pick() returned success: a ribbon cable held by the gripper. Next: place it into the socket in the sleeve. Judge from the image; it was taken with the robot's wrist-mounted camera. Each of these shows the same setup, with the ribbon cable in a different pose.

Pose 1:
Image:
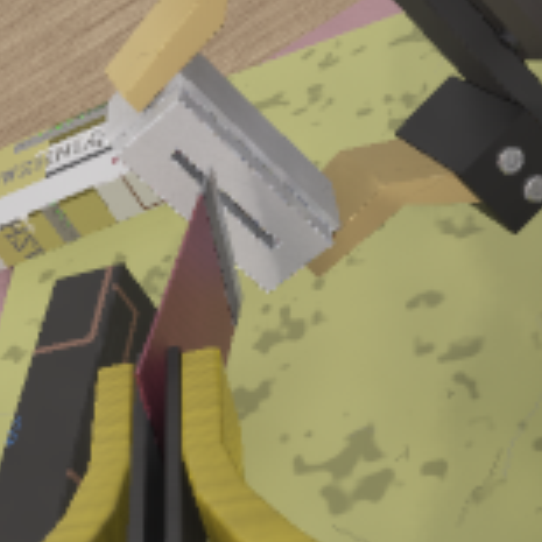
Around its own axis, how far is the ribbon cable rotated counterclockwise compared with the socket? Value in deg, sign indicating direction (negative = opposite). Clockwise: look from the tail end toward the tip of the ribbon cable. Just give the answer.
-31
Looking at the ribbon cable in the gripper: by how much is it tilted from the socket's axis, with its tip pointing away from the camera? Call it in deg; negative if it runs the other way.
4
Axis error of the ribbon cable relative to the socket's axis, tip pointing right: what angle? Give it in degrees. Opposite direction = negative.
9
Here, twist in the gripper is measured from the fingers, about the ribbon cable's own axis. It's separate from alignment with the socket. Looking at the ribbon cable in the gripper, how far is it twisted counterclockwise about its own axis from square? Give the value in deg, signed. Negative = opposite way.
0
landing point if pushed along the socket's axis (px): (224, 200)

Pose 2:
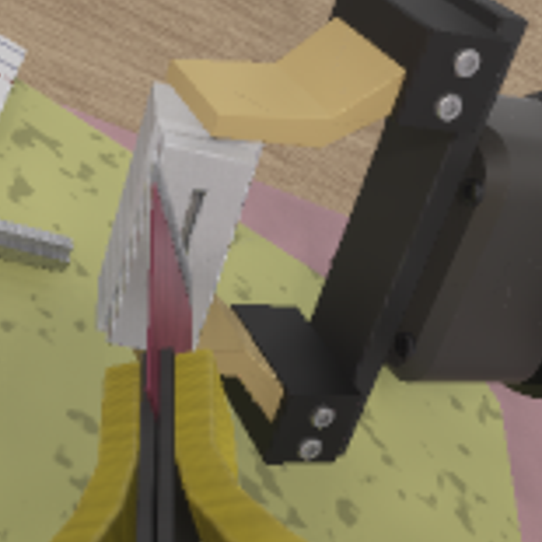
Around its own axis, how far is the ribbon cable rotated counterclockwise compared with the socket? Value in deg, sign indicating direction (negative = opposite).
29
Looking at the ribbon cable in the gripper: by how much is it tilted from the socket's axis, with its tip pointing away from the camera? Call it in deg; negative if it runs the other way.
-4
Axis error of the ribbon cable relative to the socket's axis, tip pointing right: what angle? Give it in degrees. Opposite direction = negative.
3
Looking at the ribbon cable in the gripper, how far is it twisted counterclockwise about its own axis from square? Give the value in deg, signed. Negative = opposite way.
0
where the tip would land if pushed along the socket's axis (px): (172, 212)
